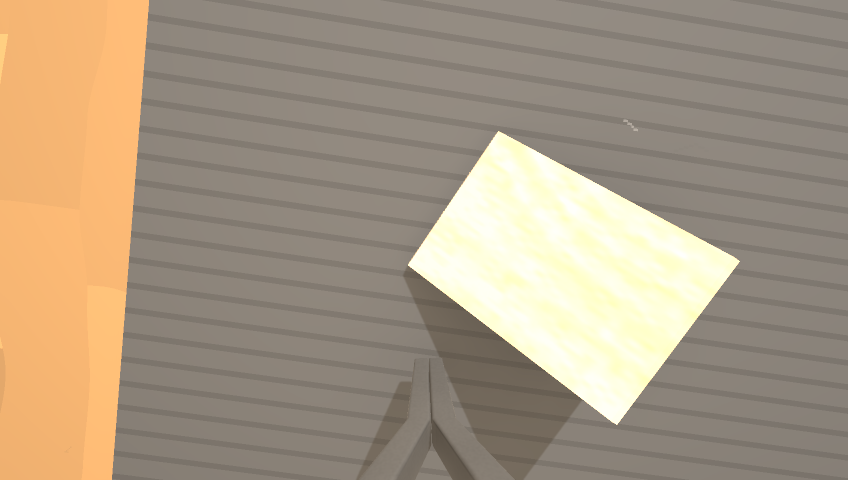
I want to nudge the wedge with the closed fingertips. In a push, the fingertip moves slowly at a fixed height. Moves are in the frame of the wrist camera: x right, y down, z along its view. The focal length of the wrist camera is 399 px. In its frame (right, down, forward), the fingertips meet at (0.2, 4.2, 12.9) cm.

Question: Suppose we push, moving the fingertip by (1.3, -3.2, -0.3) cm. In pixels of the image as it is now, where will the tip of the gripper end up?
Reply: (468, 273)

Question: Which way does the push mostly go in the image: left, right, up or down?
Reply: up

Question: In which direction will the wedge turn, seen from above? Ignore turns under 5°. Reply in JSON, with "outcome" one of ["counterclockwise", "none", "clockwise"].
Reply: {"outcome": "clockwise"}

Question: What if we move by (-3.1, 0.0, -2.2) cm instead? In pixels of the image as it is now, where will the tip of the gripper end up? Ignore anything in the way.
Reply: (314, 398)

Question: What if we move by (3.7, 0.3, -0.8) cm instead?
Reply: (549, 389)

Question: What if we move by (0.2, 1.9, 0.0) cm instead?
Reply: (435, 429)
